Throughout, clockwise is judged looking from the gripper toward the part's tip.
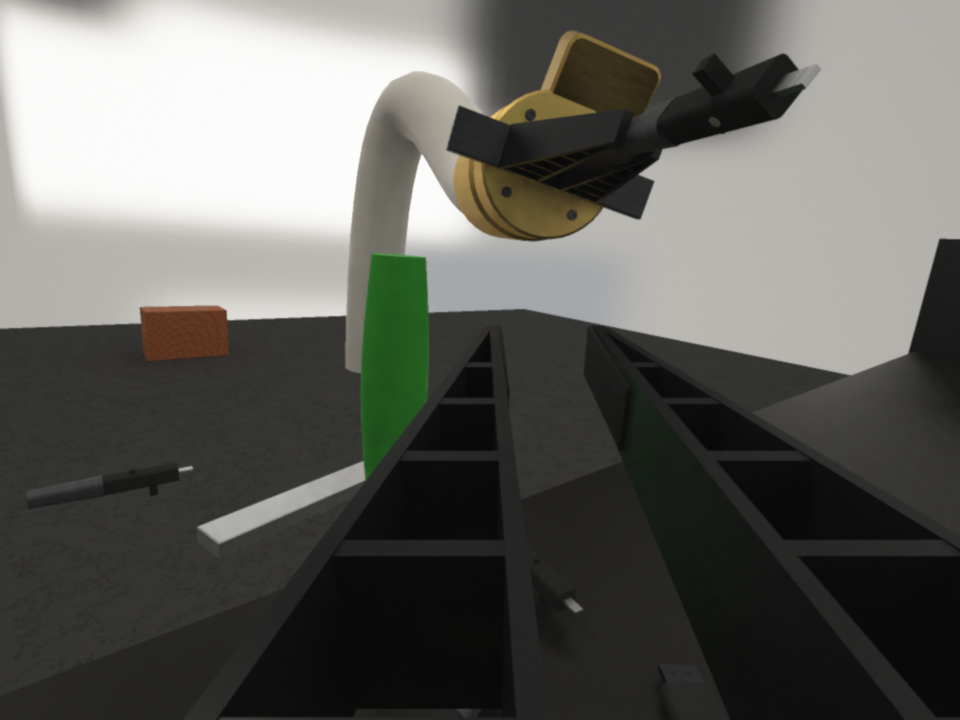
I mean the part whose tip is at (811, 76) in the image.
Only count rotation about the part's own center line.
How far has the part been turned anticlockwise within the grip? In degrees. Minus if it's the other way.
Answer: 20
